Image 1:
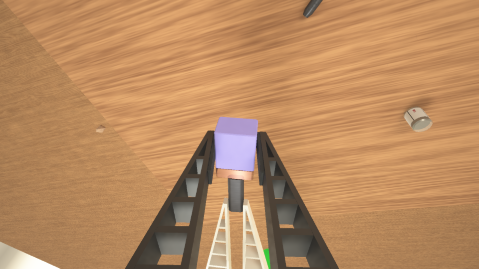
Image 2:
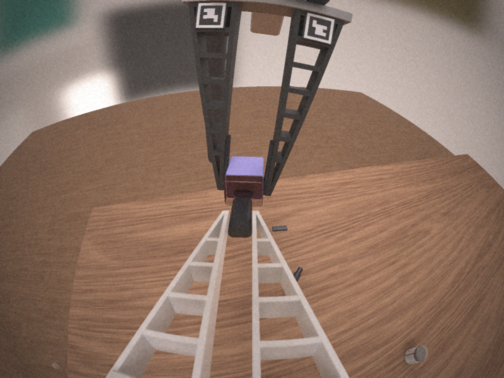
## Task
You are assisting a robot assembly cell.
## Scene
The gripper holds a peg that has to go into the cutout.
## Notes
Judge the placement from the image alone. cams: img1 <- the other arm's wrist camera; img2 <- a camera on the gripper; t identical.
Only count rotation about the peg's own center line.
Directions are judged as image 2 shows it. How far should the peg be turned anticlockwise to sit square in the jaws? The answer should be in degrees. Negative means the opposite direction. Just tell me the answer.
0
